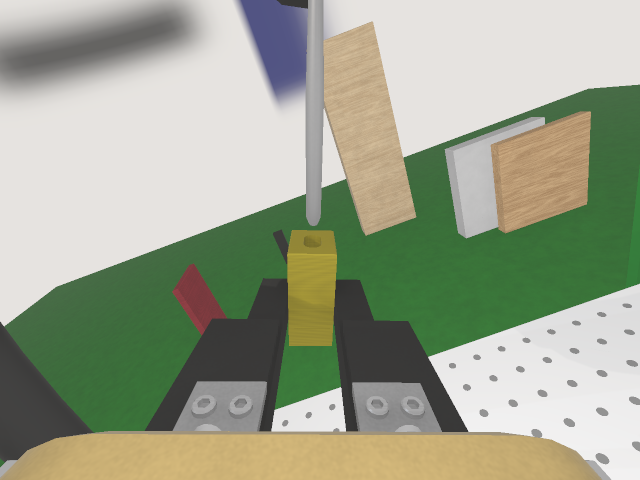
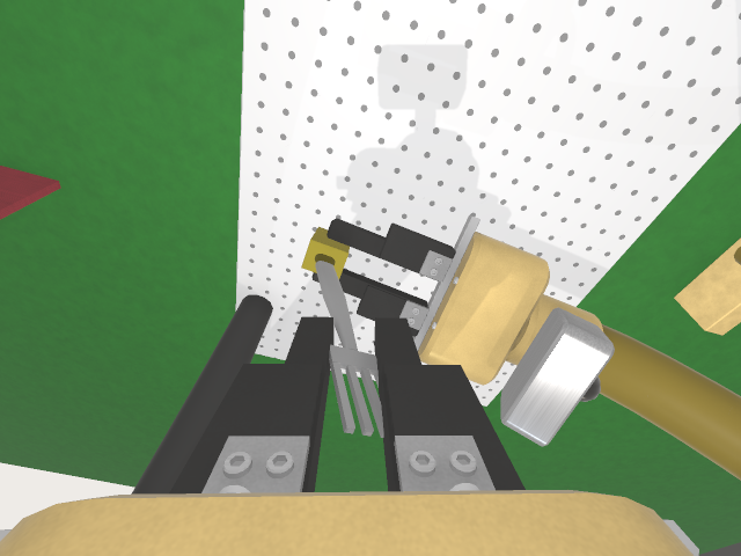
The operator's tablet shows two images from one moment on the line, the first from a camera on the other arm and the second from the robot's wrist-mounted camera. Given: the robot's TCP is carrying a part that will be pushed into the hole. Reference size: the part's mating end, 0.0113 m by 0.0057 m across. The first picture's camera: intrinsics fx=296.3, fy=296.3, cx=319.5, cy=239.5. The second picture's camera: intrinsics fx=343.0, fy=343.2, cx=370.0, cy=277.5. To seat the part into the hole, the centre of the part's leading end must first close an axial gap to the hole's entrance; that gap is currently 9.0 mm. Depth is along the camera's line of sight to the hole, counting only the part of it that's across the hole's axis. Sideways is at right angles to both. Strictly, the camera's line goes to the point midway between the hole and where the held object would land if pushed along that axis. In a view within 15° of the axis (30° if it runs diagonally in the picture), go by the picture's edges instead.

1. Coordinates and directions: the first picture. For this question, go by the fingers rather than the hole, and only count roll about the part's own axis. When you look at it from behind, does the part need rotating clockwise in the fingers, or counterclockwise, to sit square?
counterclockwise
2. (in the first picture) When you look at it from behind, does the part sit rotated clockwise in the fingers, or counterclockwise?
clockwise
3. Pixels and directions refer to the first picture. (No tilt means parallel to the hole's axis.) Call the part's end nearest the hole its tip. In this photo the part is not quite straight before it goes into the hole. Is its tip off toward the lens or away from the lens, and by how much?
Away from the lens, 12°
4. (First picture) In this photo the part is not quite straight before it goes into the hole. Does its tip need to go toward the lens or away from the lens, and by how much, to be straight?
Toward the lens, 12°
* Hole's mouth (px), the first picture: (312, 241)
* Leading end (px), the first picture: (313, 221)
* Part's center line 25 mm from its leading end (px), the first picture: (314, 163)
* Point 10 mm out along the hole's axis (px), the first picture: (312, 218)
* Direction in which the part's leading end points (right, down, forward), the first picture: [-0.02, 0.81, 0.59]
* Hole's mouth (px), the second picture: (324, 260)
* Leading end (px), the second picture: (324, 264)
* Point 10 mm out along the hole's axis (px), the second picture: (323, 265)
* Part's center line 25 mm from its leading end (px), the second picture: (329, 280)
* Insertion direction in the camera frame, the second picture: [-0.04, -0.31, 0.95]
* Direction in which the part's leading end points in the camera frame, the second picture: [-0.23, -0.38, 0.89]
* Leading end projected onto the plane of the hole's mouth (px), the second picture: (325, 260)
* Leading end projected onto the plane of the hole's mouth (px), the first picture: (313, 241)
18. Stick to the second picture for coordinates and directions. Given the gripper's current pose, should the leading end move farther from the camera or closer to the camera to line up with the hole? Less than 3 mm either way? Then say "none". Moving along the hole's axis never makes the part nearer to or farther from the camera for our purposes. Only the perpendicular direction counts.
none
